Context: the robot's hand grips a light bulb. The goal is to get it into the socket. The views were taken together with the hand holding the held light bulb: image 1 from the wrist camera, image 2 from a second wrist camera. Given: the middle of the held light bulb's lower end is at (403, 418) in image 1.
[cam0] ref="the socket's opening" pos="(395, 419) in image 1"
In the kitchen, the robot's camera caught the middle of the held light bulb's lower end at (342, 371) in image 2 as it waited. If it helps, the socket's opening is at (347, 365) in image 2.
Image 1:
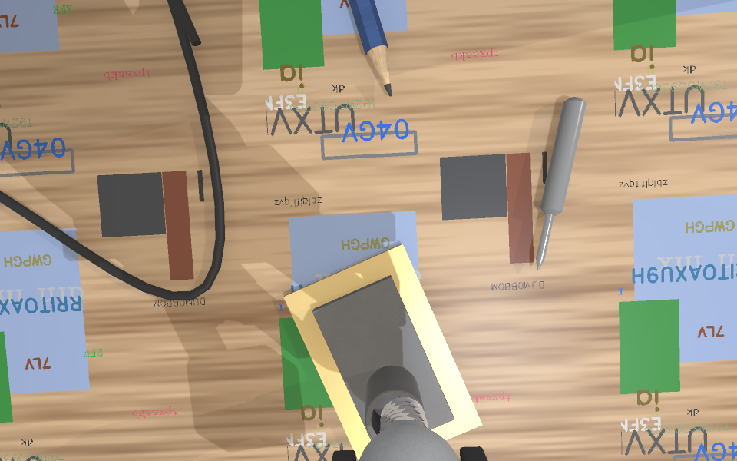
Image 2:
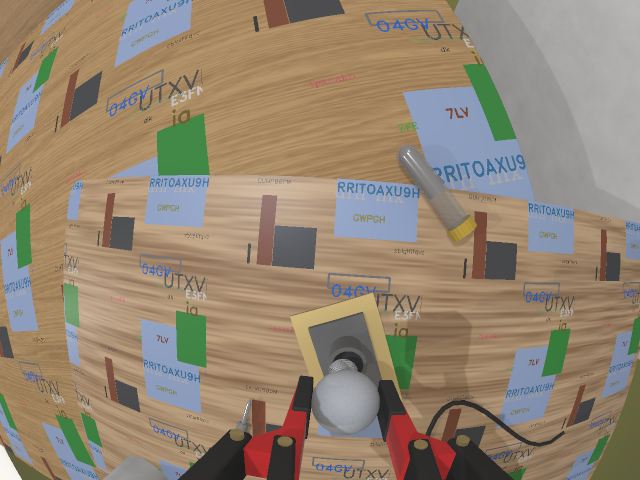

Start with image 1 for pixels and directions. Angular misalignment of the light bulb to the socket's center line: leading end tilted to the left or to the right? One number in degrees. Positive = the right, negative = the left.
1

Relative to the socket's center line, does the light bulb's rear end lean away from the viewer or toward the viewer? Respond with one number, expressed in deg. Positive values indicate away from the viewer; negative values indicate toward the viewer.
0

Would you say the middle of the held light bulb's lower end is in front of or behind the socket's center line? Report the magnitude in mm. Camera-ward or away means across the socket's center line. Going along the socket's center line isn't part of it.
2.2 mm in front

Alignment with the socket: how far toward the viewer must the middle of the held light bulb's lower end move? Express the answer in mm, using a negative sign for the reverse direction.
-2.2

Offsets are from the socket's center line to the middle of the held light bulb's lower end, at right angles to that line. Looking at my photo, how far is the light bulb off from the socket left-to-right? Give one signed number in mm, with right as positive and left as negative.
+2.9 mm

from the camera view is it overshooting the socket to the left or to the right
to the right
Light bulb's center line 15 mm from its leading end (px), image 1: (405, 441)
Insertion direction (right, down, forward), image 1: [0.01, -0.05, 1.00]
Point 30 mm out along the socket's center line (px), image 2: (349, 388)
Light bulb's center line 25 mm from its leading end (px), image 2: (344, 391)
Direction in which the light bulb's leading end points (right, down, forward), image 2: [0.04, 0.05, 1.00]
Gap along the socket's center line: 3.7 mm
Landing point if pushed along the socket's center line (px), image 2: (342, 369)
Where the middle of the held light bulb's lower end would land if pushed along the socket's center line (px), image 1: (402, 413)
